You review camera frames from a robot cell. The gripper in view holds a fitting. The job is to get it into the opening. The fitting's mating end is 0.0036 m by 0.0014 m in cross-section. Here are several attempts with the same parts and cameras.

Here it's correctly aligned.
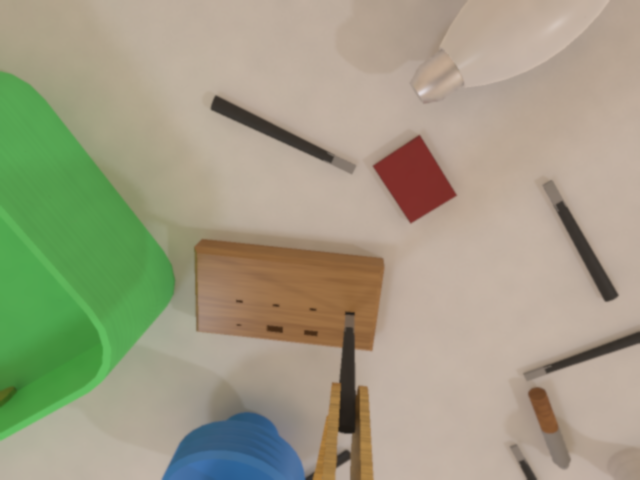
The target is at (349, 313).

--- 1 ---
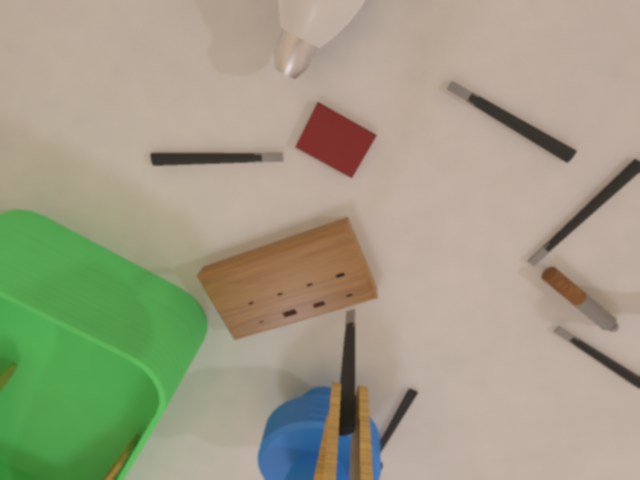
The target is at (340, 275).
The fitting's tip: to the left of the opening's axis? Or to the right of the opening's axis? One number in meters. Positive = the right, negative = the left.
+0.0057
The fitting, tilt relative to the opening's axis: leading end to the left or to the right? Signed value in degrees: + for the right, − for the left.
-0.3
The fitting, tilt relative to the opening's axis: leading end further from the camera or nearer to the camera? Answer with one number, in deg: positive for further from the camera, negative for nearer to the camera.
+1.3
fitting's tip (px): (351, 311)
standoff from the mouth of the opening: 0.0232 m

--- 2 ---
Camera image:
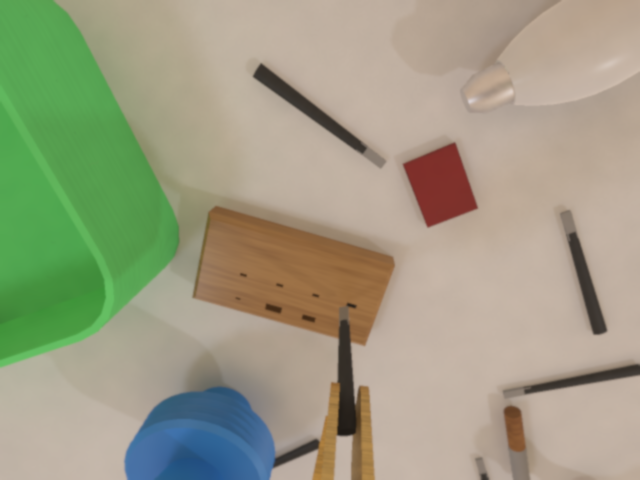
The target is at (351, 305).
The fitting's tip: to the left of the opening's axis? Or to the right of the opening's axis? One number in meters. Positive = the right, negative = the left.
-0.0029
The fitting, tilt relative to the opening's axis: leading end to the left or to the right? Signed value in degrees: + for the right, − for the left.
-2.7
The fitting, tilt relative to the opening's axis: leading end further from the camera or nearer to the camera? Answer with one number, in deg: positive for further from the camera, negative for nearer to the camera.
-4.9
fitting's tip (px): (343, 307)
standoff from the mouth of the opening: 0.0039 m

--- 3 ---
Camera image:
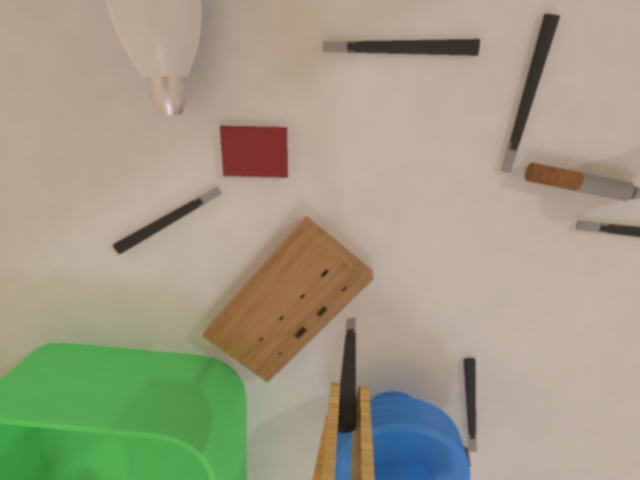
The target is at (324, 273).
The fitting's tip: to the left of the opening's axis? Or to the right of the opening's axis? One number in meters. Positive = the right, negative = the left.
+0.0124
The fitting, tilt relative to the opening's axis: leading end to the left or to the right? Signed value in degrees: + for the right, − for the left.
+1.2
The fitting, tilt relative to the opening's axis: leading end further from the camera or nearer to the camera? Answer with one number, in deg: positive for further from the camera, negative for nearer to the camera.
+1.7
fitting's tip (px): (351, 319)
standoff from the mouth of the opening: 0.0162 m

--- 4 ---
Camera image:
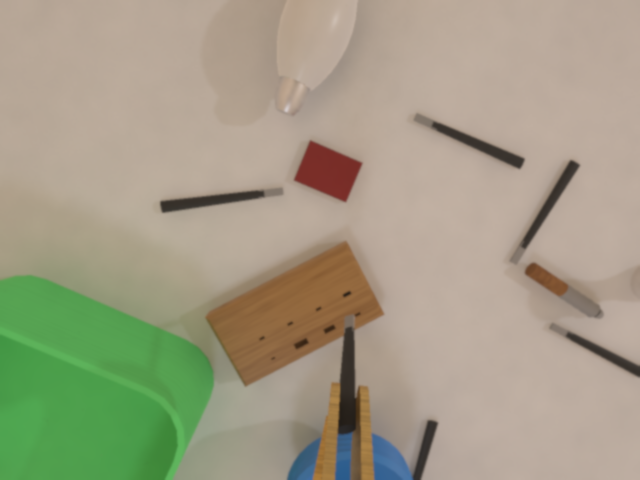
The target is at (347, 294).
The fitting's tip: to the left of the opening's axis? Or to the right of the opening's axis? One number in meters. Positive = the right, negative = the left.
-0.0020
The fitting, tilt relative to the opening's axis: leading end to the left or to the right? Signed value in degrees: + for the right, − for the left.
+10.5
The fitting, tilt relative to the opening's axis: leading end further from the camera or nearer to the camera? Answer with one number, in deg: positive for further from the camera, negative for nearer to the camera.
-10.6
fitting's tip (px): (349, 316)
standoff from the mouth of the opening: 0.0294 m

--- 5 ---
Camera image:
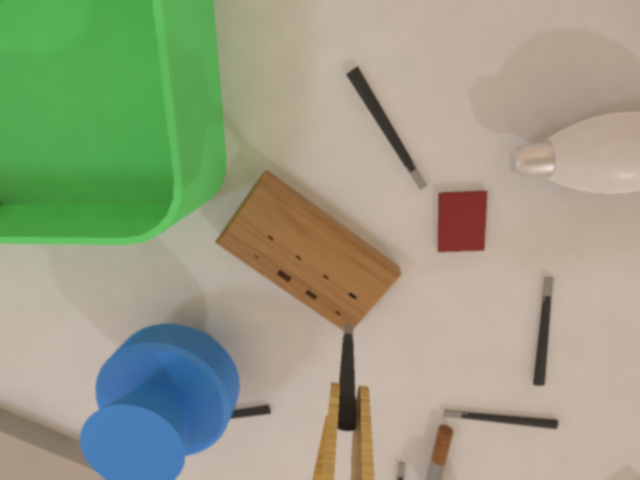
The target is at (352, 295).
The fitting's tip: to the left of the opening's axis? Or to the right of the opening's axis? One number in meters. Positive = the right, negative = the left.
-0.0014
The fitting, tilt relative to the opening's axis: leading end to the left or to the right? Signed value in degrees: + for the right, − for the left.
-0.3
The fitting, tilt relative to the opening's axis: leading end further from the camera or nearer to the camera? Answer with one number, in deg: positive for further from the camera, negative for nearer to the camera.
+2.5
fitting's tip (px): (348, 324)
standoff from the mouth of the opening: 0.0224 m
